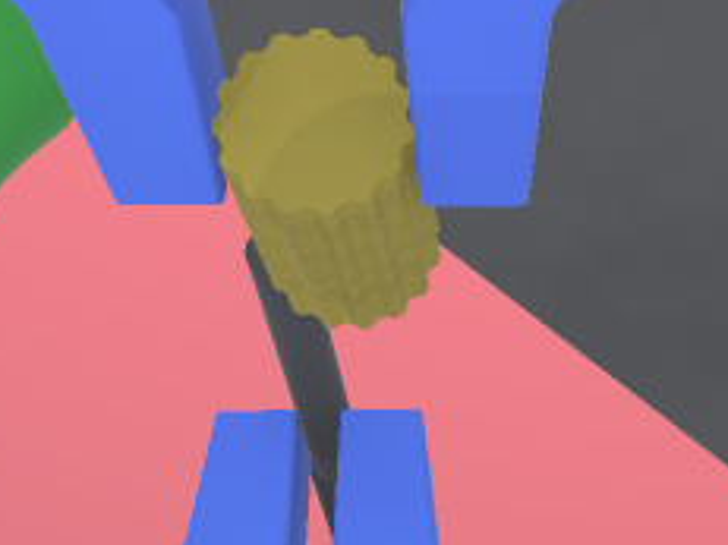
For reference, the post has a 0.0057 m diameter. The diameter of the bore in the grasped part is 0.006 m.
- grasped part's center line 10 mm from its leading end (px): (333, 187)
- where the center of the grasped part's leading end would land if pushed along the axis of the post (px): (359, 273)
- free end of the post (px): (276, 250)
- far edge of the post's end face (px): (269, 225)
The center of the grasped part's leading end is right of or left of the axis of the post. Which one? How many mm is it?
7 mm right
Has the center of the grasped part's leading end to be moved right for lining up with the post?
no
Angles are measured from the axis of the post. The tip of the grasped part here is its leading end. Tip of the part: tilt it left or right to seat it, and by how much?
Left by 3°
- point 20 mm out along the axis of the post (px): (228, 89)
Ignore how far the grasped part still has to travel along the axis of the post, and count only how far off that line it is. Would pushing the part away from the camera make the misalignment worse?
No
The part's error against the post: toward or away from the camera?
Toward
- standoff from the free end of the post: 4 mm
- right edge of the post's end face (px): (306, 243)
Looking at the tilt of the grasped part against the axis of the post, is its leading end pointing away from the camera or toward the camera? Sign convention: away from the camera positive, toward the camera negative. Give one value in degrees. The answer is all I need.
9
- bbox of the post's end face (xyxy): [244, 224, 307, 276]
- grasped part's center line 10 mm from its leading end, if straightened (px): (336, 170)
